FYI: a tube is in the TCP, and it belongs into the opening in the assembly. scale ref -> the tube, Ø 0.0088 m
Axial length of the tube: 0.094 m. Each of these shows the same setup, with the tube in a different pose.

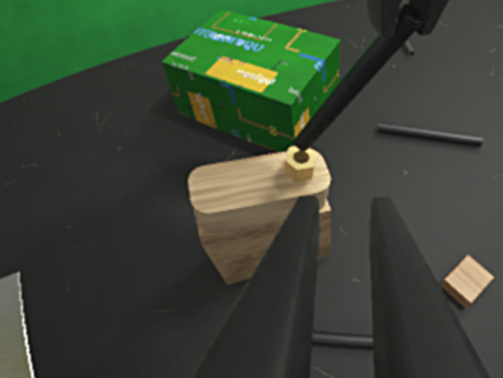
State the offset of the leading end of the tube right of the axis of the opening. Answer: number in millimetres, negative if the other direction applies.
0

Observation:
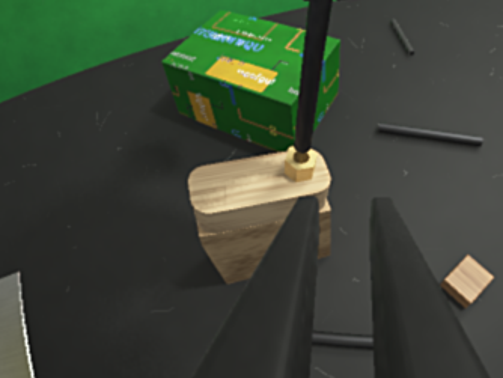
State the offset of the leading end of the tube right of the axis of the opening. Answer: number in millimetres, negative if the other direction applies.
0

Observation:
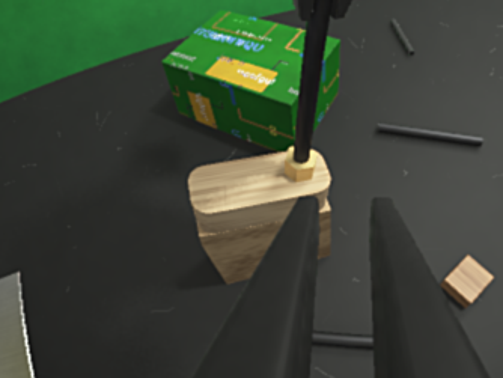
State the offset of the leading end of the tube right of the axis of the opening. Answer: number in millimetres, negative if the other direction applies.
0

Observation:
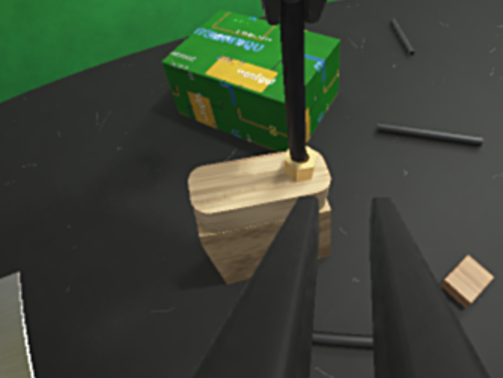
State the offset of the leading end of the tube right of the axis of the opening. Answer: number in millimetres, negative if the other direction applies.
-2

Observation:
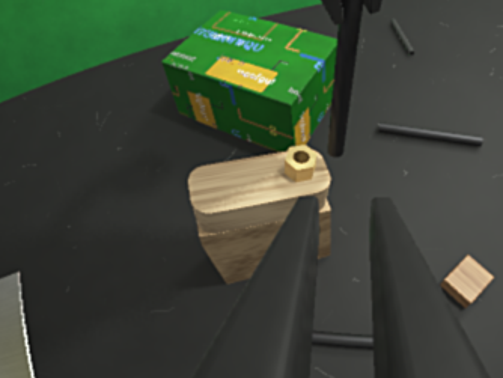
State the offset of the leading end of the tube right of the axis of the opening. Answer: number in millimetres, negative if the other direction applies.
17

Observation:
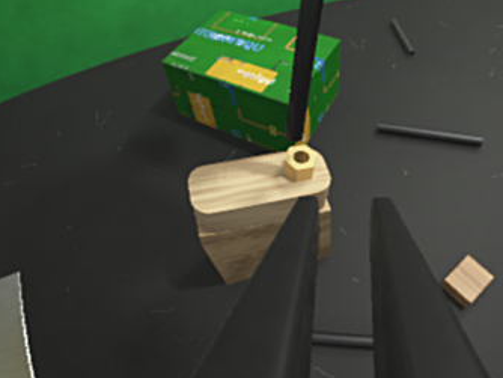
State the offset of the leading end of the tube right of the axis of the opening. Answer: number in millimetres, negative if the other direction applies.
-5

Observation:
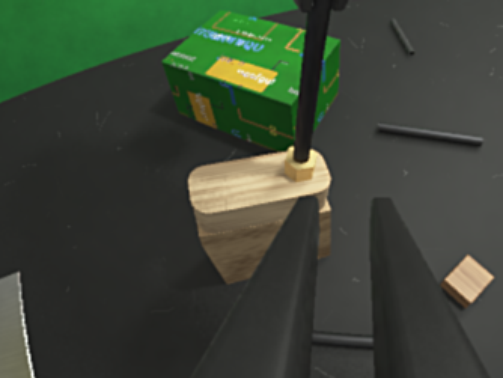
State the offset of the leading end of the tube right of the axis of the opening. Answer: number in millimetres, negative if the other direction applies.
0

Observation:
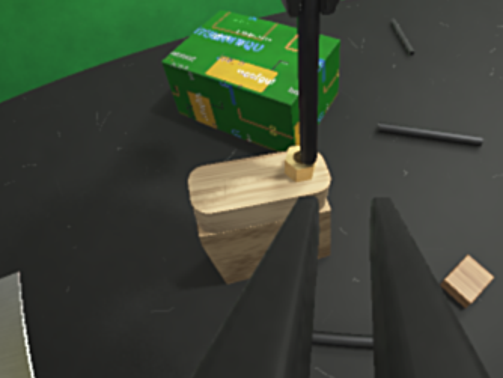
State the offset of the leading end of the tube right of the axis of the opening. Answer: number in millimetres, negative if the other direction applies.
4
